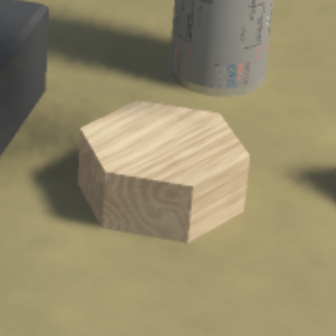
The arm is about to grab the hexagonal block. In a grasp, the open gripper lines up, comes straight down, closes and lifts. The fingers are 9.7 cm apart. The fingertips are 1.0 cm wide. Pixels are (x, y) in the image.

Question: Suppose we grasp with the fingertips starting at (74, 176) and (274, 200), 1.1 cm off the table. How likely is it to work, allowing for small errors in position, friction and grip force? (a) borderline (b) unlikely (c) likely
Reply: a
